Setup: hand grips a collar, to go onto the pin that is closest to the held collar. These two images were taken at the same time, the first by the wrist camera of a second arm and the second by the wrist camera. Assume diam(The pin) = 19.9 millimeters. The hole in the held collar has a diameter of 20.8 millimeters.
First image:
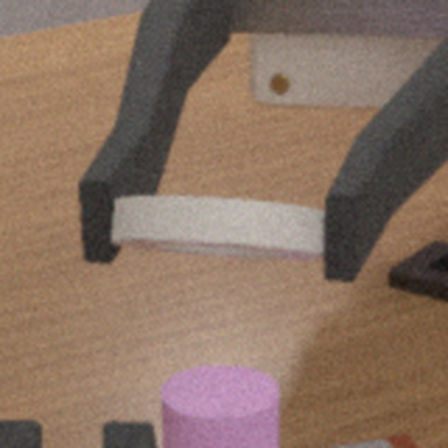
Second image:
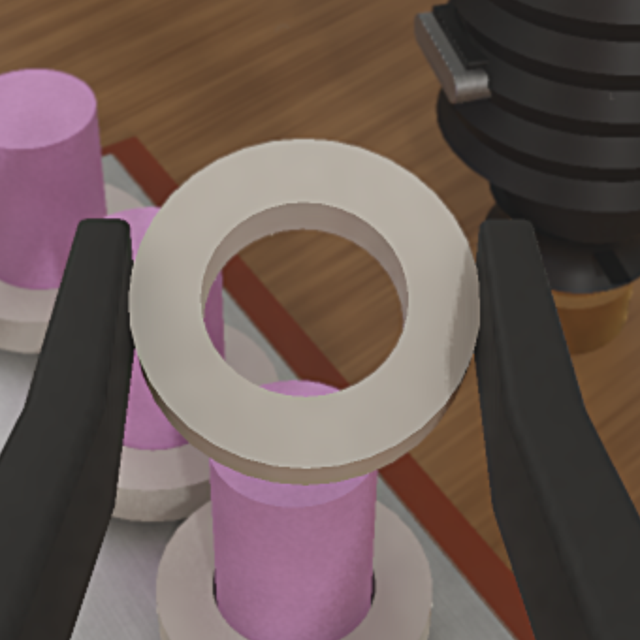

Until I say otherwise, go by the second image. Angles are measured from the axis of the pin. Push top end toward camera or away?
away
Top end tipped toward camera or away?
toward
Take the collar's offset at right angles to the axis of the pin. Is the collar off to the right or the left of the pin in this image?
The right
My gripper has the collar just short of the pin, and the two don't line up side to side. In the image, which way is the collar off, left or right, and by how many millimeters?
Right, 1.1 mm
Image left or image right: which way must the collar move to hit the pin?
Image left
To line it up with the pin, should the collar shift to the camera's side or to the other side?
the other side
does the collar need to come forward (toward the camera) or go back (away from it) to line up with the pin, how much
back, 4.5 mm
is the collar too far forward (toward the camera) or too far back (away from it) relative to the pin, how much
too far forward, 4.5 mm
